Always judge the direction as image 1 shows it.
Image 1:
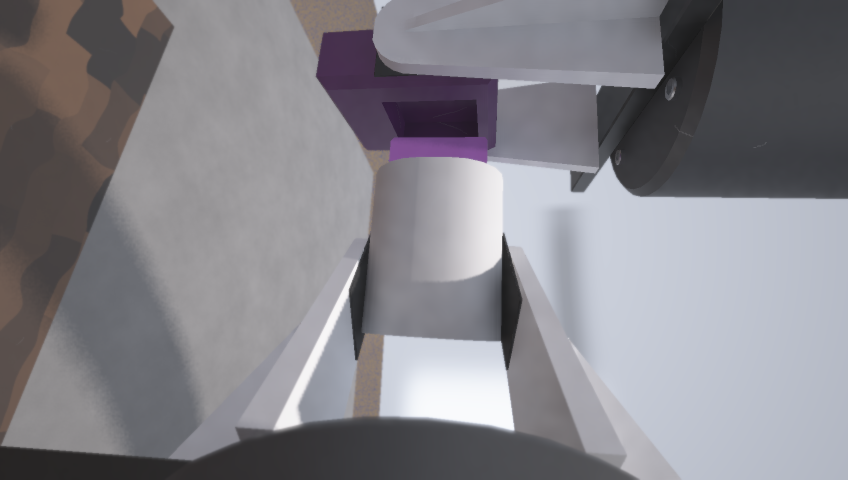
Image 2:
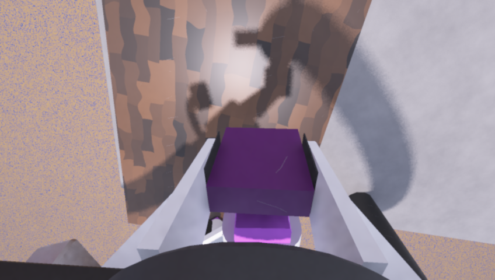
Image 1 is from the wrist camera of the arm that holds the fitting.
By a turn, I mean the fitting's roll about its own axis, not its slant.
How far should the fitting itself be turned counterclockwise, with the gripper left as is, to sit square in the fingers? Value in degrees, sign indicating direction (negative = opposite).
-5
